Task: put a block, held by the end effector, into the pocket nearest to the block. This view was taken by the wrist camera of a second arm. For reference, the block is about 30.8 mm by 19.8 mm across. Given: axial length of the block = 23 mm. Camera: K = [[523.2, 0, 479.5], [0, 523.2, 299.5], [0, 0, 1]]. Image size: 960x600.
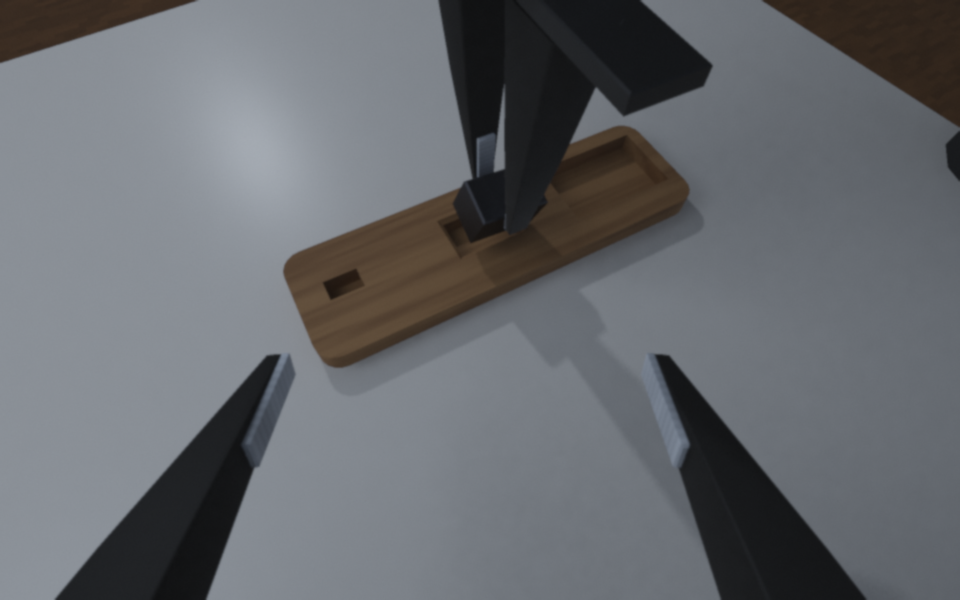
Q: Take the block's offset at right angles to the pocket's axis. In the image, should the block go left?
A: Yes
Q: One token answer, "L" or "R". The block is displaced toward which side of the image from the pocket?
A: R
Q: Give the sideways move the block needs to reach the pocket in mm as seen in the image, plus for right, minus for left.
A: -3.8 mm
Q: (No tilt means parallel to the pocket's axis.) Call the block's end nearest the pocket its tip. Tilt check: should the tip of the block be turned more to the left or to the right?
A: right
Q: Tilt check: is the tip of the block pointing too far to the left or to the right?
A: left
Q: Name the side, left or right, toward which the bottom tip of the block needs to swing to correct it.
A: right
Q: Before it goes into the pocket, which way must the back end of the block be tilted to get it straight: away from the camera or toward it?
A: The back end must be tilted 15° away from the camera.
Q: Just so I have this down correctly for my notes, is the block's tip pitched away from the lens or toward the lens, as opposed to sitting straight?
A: Away
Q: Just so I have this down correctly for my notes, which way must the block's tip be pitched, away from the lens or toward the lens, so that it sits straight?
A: Toward
